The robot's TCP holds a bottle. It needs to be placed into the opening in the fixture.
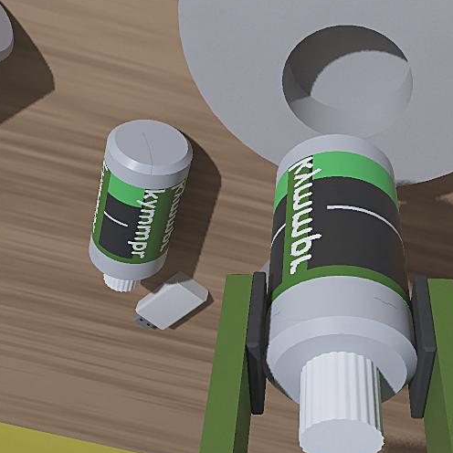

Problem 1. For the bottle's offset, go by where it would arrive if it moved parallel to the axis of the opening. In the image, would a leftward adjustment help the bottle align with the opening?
No

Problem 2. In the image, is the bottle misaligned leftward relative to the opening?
Yes

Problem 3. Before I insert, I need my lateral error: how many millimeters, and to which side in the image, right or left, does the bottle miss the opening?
1 mm, left

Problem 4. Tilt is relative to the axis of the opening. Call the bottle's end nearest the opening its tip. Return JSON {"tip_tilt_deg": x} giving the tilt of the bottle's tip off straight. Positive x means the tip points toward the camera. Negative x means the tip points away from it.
{"tip_tilt_deg": 3}

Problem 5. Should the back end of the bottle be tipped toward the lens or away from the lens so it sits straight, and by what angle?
Toward the lens, 3°

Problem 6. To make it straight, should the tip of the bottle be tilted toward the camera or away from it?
The tip should be tilted 3° away from the camera.

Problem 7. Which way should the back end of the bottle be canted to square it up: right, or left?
It should be canted left.

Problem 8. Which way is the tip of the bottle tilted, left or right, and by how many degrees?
Left, 4 degrees
